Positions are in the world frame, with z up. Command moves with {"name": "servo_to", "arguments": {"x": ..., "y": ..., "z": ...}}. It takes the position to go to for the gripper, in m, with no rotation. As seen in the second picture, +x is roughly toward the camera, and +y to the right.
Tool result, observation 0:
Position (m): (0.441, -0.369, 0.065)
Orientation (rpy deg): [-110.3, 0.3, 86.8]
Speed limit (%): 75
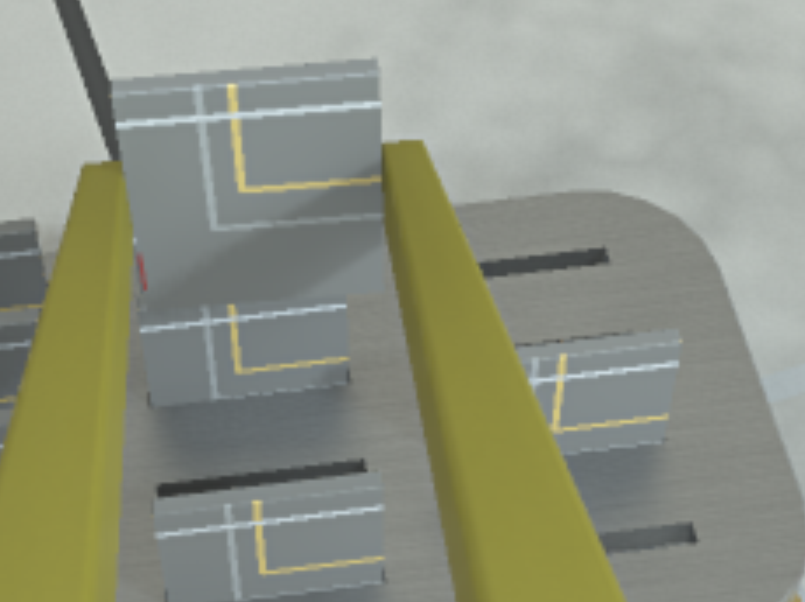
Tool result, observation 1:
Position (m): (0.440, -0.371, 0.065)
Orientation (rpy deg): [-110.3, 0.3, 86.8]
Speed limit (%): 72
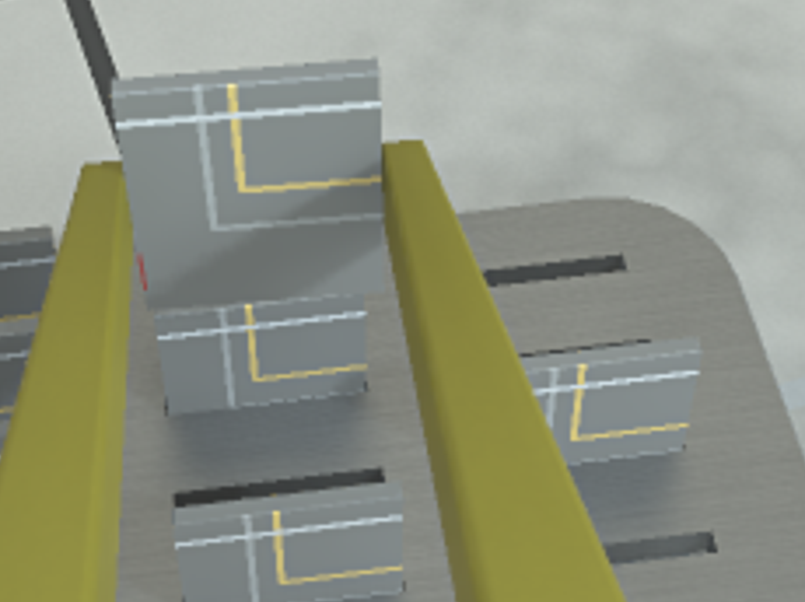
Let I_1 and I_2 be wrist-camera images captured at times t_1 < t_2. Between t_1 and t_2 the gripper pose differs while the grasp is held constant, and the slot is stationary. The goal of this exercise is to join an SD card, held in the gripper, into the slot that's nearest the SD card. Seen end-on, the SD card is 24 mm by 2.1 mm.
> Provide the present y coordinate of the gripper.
-0.371 m
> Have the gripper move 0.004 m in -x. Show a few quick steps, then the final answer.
Now at (0.440, -0.371, 0.065)
Move by (-0.004, 0.000, 0.000)
x: 0.440 - 0.004 = 0.436
y: -0.371 + 0.000 = -0.371
z: 0.065 + 0.000 = 0.065
=> {"name": "servo_to", "arguments": {"x": 0.436, "y": -0.371, "z": 0.065}}
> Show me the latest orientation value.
[-110.3, 0.3, 86.8]
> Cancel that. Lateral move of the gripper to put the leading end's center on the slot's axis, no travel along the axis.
{"name": "servo_to", "arguments": {"x": 0.440, "y": -0.371, "z": 0.065}}
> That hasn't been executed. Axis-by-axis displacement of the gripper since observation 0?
(-0.001, -0.002, 0.000)
